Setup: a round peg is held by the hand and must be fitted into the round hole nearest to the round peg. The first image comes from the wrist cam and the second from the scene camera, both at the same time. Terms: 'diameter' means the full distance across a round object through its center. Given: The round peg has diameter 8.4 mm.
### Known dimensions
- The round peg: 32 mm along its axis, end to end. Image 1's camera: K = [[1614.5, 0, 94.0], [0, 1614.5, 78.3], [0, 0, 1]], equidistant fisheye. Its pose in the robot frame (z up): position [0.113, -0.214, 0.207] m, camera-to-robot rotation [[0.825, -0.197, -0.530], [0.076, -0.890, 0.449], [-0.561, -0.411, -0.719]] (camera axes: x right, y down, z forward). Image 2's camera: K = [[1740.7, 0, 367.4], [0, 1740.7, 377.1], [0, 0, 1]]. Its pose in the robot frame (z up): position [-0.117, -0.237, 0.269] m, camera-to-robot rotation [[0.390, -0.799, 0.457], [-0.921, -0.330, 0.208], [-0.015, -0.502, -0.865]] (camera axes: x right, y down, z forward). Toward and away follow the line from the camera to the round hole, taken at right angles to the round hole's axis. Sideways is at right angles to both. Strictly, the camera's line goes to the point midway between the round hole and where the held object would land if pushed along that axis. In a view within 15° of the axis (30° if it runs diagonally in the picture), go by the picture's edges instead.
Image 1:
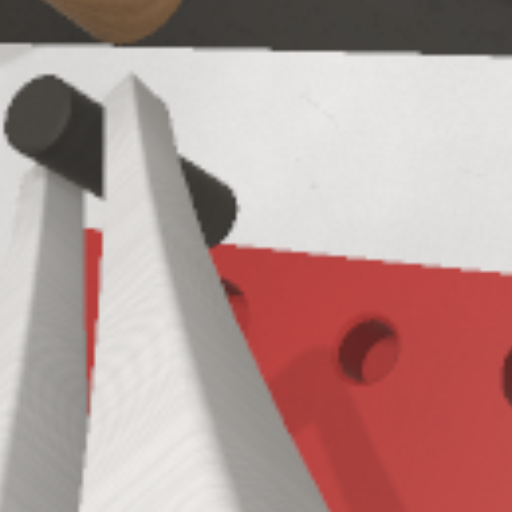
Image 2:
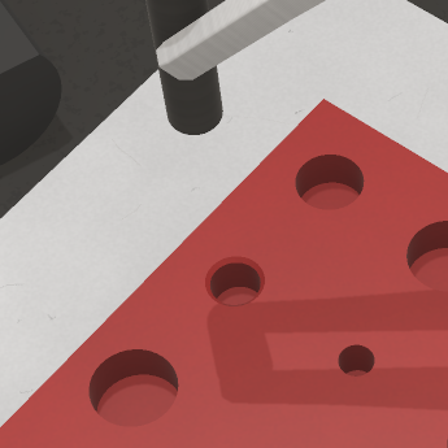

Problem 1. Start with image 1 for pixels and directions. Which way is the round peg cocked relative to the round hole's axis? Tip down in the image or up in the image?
up
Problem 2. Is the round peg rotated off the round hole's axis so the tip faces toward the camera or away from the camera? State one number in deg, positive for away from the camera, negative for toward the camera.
-1
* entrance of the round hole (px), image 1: (365, 349)
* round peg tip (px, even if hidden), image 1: (208, 216)
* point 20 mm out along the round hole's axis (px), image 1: (296, 304)
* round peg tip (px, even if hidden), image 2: (195, 114)
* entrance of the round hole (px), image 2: (234, 281)
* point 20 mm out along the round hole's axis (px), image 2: (224, 213)
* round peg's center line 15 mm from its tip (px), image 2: (185, 51)
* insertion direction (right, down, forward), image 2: [0.02, 0.50, 0.86]
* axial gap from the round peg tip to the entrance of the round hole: 42.9 mm
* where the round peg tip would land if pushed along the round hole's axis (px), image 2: (220, 272)
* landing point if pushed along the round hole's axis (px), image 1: (370, 327)
